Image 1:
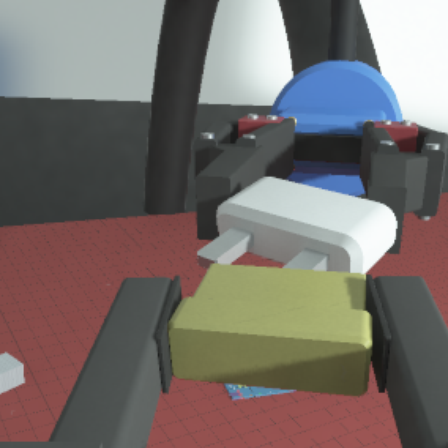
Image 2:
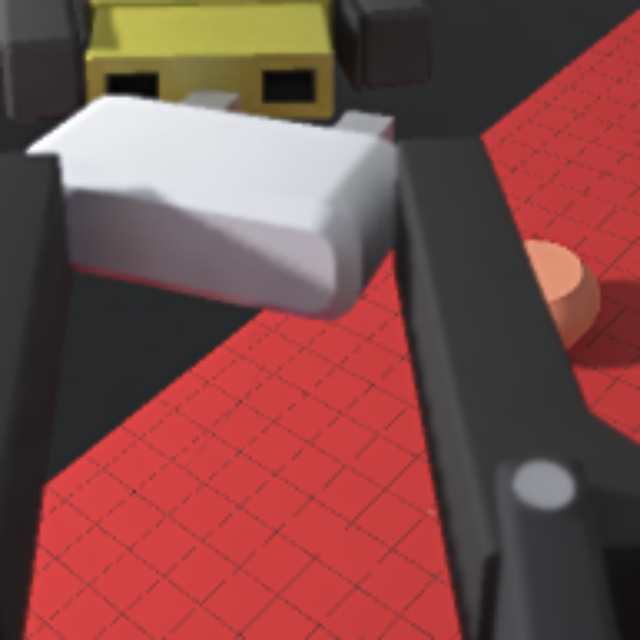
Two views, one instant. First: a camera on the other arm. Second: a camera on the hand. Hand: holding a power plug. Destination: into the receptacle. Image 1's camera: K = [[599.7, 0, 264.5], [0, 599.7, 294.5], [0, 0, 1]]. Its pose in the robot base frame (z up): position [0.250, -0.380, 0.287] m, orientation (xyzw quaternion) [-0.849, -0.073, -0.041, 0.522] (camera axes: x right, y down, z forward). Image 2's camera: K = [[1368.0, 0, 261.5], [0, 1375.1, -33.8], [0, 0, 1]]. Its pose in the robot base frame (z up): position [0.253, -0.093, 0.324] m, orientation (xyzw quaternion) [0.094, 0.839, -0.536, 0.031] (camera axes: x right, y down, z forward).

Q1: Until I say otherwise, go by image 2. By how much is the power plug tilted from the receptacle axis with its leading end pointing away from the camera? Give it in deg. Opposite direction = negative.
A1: +7
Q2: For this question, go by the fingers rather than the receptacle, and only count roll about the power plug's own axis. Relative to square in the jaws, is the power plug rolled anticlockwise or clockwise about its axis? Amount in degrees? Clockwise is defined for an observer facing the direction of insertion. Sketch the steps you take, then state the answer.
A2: Across its leading end, its midline runs from [200, 100] to [394, 130]
Square in the fingers, that would run from [200, 102] to [394, 128]
So it's rolled about 1° clockwise
Answer: clockwise, 1°
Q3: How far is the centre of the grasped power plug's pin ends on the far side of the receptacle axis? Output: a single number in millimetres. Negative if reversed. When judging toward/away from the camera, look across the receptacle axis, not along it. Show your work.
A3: Image 2: leading end at [294, 115], receptacle at [210, 88]
Image 1: leading end at [242, 275], receptacle at [286, 288]
Let g be the gap along the axis, d the offset away from image 2's camera, and s the offset to the right in image 2
s ≈ 11.3 mm
In image 2 it looks 3.7 mm out along the axis: 0.45 g + 0.89 d - 0.06 s = 3.7
In image 1 it looks 0.1 mm out along the axis: 0.49 g - 0.85 d - 0.17 s = 0.1
Solving: g = 6.7 mm, d = 1.5 mm
Answer: +1.5
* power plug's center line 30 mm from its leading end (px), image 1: [307, 223]
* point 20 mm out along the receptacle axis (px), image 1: [298, 251]
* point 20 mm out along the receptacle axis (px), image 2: [210, 159]
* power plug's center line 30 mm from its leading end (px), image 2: [202, 206]
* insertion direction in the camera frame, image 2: [-0.03, -0.37, 0.93]
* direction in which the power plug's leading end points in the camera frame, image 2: [0.38, -0.26, 0.89]
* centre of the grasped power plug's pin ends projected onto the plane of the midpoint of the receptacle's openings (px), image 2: [292, 92]
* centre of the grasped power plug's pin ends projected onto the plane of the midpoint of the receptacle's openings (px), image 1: [236, 289]
